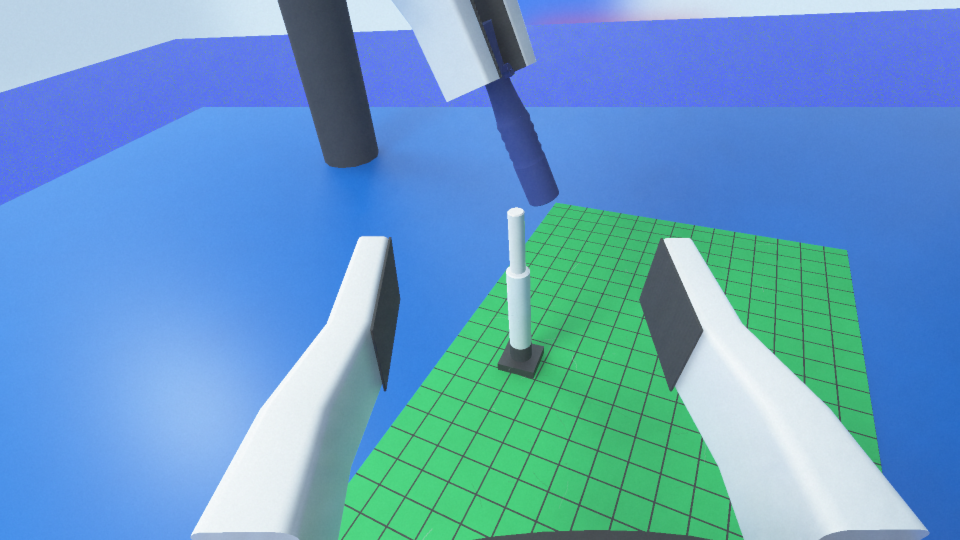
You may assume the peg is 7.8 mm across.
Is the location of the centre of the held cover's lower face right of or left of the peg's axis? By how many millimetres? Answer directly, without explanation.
right, 12.9 mm
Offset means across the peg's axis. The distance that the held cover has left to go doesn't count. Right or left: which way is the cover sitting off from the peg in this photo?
right
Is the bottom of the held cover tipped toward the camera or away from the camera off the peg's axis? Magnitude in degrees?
toward, 3 degrees
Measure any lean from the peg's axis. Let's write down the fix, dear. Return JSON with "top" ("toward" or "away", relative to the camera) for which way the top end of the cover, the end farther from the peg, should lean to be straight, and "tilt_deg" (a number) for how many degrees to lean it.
{"top": "toward", "tilt_deg": 3}
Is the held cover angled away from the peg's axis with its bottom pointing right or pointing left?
right
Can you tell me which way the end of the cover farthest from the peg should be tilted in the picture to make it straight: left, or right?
Right
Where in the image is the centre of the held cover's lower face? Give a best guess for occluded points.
(544, 197)
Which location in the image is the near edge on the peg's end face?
(515, 214)
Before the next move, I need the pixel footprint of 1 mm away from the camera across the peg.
1.1
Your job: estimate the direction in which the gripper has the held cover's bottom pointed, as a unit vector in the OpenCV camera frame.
[0.41, 0.78, 0.48]
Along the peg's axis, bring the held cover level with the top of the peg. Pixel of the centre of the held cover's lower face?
(544, 210)
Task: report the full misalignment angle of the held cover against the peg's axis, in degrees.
20 degrees
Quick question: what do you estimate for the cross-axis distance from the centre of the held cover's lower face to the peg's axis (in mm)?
12.9 mm
